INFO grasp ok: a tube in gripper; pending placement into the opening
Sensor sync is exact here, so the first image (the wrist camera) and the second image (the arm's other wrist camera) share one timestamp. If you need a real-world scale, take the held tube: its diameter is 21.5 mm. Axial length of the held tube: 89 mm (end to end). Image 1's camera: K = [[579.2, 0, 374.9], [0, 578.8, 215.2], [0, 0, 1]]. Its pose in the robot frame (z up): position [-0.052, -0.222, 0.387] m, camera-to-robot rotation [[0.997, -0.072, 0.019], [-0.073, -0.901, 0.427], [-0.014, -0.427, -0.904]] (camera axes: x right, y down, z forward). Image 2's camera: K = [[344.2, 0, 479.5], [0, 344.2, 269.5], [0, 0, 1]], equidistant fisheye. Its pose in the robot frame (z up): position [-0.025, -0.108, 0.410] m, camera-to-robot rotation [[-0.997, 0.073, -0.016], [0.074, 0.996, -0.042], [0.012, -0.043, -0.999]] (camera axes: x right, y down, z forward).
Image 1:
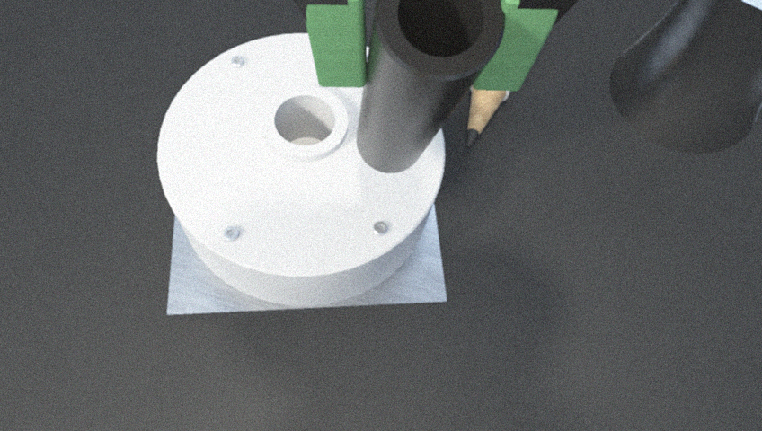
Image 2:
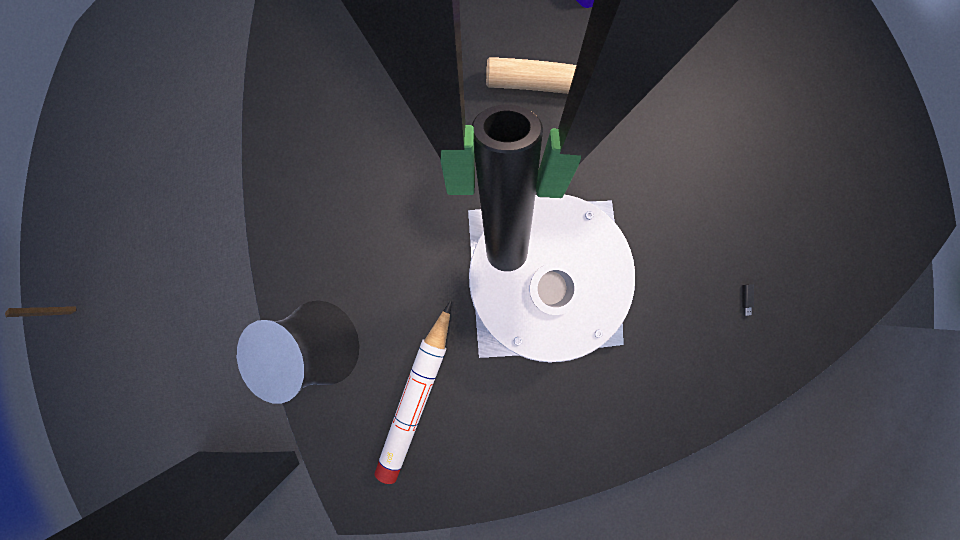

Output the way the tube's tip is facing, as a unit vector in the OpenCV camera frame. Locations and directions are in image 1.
[-0.07, 0.10, 0.99]

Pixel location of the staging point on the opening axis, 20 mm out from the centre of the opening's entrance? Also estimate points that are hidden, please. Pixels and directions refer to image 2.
(561,289)

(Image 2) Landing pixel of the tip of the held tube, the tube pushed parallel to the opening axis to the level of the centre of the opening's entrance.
(507,255)

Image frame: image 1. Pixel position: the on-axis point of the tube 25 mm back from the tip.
(398,118)

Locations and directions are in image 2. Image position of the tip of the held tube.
(507,252)

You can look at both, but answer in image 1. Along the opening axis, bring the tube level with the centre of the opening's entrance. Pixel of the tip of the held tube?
(384,170)

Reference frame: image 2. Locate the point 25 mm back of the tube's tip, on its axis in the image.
(507,229)

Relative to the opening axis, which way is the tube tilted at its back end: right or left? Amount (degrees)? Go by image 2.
0 degrees

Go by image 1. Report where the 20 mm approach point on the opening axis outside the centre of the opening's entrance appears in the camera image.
(303,83)

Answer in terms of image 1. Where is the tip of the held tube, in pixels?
(390,139)

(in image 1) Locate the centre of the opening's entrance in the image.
(304,119)

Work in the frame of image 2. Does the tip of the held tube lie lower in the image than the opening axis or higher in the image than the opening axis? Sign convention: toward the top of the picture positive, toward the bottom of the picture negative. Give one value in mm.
19.3

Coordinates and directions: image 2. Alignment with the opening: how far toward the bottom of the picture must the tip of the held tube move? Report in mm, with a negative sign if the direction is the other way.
19.3

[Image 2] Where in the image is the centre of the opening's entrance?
(556,288)

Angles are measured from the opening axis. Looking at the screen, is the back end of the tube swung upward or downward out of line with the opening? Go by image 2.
upward

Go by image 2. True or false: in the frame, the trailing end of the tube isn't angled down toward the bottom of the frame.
True

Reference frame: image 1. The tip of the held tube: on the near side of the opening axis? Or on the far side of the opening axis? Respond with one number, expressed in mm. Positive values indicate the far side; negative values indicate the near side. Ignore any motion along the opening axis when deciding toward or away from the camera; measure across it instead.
-18.6

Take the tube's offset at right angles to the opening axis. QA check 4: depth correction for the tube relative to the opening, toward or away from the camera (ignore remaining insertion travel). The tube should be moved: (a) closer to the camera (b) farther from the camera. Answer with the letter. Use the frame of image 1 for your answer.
b
